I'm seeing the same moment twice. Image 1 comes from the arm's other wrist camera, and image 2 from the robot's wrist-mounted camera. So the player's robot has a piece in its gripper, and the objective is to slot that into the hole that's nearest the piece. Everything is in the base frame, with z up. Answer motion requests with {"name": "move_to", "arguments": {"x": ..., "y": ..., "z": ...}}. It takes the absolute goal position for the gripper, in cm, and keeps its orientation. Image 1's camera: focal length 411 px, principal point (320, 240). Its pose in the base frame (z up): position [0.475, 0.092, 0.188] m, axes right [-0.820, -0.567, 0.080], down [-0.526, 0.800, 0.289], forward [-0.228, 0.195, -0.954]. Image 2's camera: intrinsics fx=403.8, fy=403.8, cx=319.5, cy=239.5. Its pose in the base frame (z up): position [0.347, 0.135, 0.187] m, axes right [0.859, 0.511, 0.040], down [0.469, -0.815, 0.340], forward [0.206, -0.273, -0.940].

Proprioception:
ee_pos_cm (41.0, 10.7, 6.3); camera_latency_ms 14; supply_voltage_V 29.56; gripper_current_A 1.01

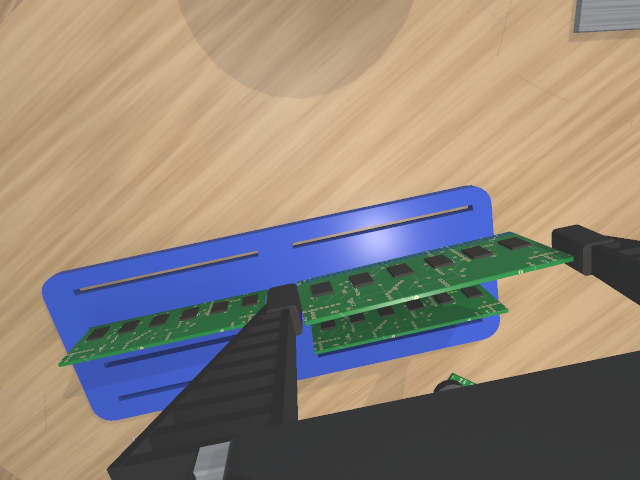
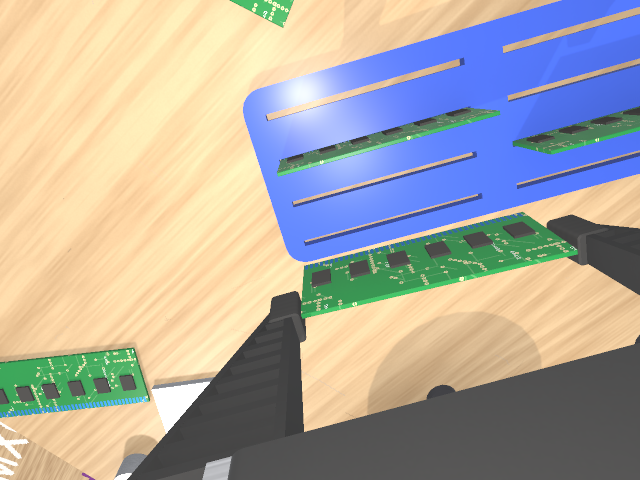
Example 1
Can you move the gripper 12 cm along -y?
{"name": "move_to", "arguments": {"x": 41.0, "y": -1.3, "z": 6.3}}
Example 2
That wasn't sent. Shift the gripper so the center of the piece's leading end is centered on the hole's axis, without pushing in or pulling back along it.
{"name": "move_to", "arguments": {"x": 41.2, "y": 10.5, "z": 6.3}}
